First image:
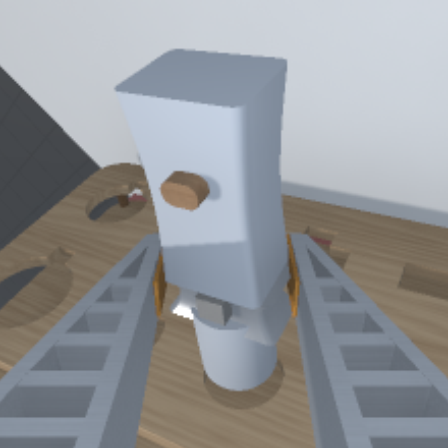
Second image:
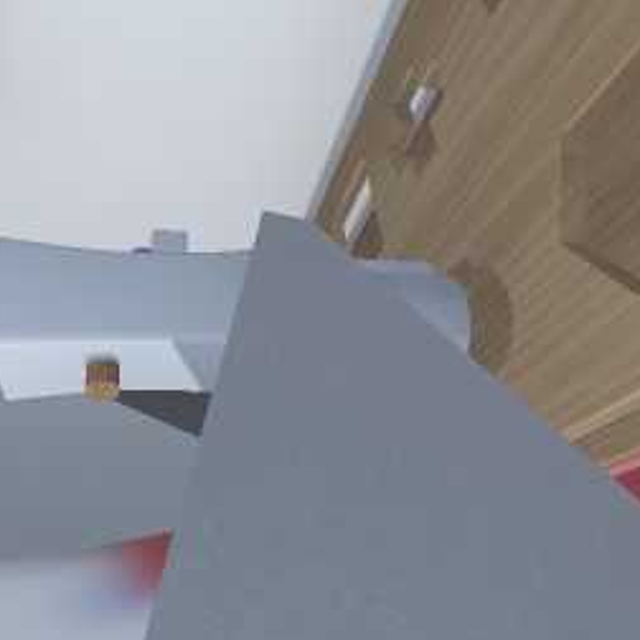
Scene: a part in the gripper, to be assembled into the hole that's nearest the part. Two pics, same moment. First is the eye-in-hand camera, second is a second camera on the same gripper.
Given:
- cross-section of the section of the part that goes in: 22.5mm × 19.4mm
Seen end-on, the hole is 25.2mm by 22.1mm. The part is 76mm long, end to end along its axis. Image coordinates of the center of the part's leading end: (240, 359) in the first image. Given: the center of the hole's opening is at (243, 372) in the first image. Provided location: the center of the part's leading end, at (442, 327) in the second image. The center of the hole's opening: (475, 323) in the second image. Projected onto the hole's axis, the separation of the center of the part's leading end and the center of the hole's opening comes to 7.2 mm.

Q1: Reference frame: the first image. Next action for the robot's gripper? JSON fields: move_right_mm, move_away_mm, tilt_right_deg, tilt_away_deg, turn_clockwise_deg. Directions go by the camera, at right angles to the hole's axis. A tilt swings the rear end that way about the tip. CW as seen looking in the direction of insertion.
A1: {"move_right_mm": 0.4, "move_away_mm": 0.7, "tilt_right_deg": 0, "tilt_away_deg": 0, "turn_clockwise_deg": 0}
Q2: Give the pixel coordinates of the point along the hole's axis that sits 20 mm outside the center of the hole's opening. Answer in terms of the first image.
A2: (236, 326)
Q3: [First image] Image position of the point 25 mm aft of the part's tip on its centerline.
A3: (231, 295)
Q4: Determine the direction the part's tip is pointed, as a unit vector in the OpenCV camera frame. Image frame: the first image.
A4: [0.09, 0.73, 0.68]
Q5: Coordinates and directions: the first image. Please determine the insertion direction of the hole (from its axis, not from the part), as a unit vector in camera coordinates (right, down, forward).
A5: [0.10, 0.73, 0.67]
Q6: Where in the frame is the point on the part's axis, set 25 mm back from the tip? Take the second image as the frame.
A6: (313, 325)
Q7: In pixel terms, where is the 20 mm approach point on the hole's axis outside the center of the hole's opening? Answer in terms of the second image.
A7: (377, 323)
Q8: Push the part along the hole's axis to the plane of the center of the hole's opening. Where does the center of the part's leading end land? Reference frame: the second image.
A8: (477, 327)
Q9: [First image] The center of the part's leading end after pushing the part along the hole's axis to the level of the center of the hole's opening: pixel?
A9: (242, 375)
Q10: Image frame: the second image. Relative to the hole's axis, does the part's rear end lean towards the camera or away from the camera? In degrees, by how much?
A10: 0.4° towards
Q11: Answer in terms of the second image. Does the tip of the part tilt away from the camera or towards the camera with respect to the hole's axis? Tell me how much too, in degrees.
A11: 0.4° away
